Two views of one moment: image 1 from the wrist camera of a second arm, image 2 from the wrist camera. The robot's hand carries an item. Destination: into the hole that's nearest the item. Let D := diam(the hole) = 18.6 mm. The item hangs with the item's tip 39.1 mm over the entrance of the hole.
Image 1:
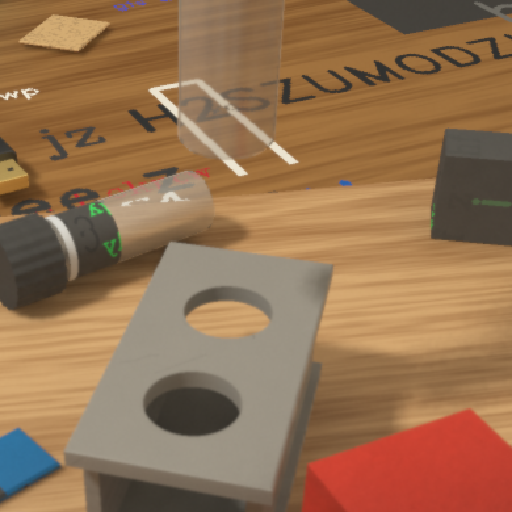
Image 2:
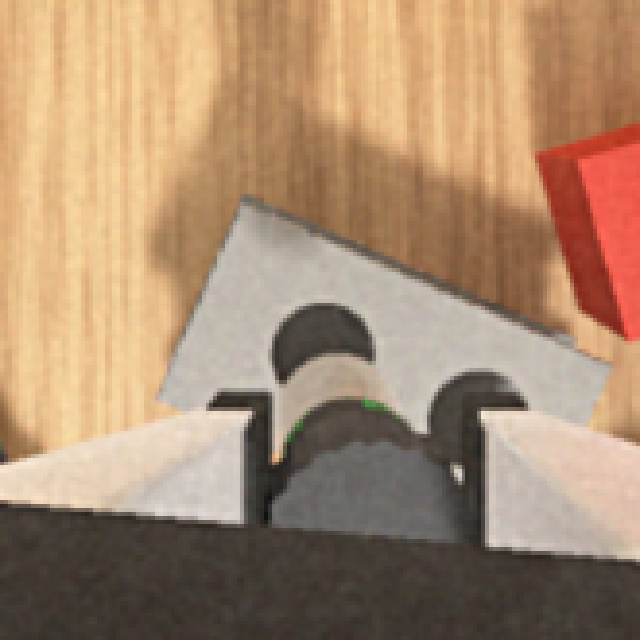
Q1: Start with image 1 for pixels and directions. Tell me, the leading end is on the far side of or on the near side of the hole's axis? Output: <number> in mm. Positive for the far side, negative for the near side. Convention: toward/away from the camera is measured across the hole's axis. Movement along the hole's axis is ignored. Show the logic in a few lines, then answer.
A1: Leading end at (226, 139), hole at (228, 311)
Gap along the axis ≈ 39.1 mm
Pushed straight in, it lands at (220, 312)
Its miss has a component of 1.7 px to the near side
Scale that way ≈ 2.81 px/mm
Offset = 1.7 / 2.81 = 0.6 mm
Answer: -0.6

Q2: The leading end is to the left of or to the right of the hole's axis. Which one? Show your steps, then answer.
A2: Leading end at (226, 139), hole at (228, 311)
Gap along the axis ≈ 39.1 mm
Pushed straight in, it lands at (220, 312)
Its miss has a component of 7.9 px left
Scale that way ≈ 4.81 px/mm
Offset = 7.9 / 4.81 = 1.6 mm
Answer: left

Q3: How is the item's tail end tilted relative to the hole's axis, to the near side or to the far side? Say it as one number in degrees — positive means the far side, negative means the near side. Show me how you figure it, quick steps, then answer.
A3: If it were straight, the item would be seen about 64° from end-on
It's seen about 64° from end-on
Its tail end leans 64 - 64 = 0°
Answer: 0
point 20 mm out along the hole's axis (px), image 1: (231, 228)
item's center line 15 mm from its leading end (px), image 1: (229, 60)
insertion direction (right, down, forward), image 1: [0.02, 0.77, 0.64]
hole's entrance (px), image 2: (323, 354)
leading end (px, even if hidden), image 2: (336, 412)
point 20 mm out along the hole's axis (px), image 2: (328, 376)
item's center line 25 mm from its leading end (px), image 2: (347, 454)
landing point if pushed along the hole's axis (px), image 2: (324, 364)

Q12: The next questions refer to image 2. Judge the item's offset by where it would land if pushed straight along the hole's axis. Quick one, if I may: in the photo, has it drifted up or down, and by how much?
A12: Down, 1.7 mm
